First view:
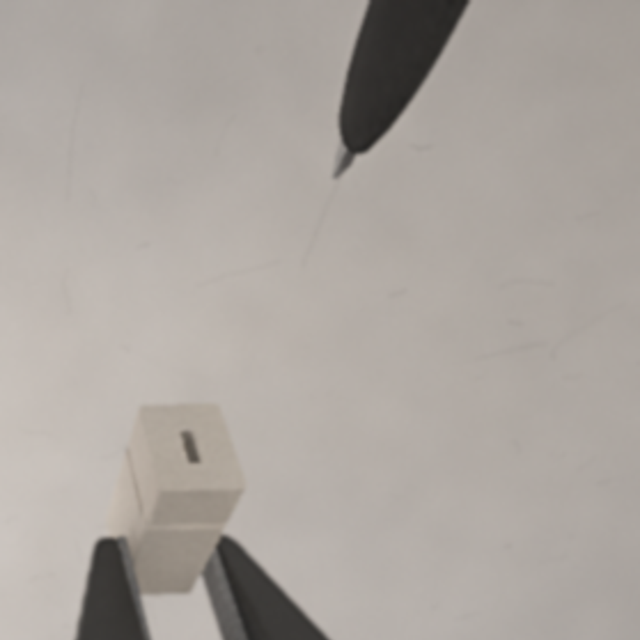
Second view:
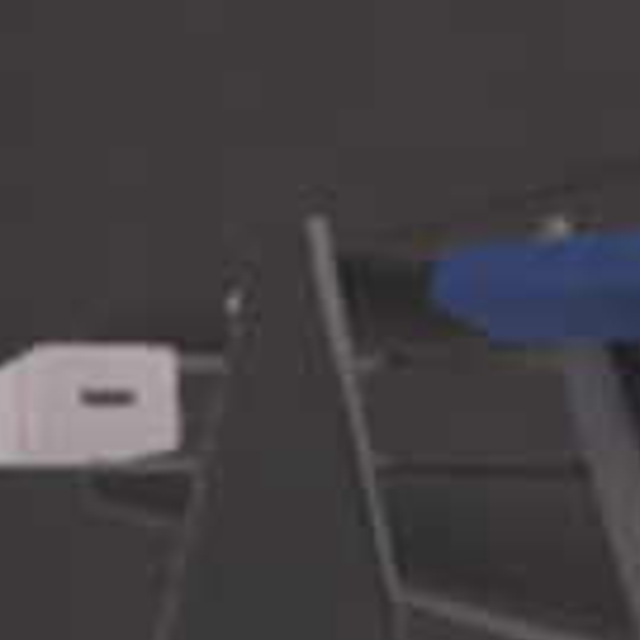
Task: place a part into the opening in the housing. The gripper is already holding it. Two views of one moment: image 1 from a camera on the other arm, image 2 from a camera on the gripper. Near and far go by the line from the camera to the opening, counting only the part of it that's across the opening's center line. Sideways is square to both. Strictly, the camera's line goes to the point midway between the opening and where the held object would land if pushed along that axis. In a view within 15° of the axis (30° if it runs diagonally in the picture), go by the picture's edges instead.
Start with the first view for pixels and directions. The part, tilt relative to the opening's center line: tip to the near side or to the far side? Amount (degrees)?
17° to the far side
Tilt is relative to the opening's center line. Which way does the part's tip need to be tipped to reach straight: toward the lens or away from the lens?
Toward the lens, by 17°.
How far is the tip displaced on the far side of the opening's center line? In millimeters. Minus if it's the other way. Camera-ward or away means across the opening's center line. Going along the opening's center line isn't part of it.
1
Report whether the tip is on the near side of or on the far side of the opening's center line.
far side
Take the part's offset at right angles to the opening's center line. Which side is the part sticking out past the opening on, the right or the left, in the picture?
right
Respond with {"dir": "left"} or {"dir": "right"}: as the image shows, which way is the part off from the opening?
{"dir": "right"}
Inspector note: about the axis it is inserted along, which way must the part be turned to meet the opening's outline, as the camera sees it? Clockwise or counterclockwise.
counterclockwise
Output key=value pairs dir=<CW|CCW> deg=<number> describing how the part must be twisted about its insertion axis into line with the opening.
dir=CCW deg=18
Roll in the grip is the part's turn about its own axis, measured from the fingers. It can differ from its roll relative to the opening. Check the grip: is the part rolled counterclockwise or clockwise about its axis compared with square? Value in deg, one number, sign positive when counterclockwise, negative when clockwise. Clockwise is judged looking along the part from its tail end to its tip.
-20
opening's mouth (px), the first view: x=190, y=445
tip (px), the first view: x=336, y=168
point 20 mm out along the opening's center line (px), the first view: x=246, y=305
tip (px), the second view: x=236, y=312
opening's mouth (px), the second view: x=107, y=397
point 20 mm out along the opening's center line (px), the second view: x=178, y=371
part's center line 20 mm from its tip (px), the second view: x=424, y=300
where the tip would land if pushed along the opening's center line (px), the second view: x=106, y=367
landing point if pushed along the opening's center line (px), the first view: x=215, y=444
